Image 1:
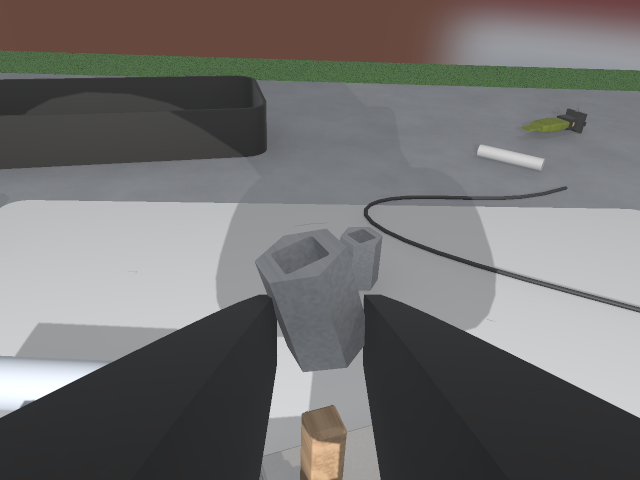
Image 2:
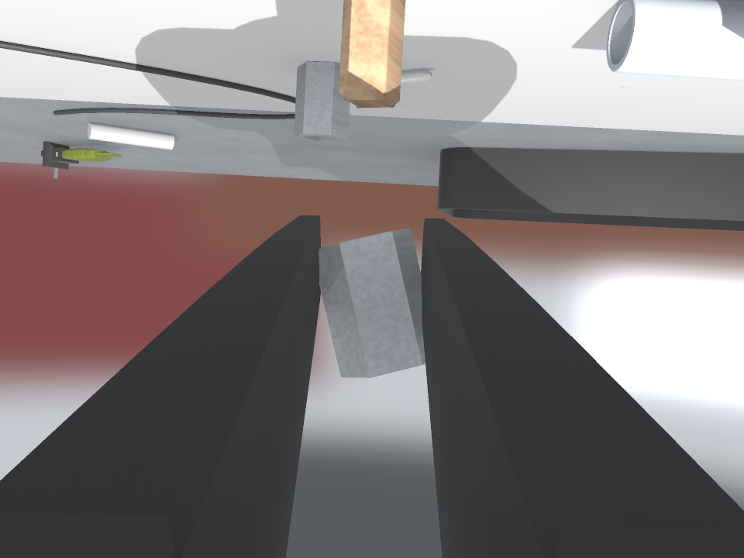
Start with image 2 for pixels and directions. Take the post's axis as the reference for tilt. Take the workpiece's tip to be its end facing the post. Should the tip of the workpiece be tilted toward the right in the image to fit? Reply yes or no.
yes
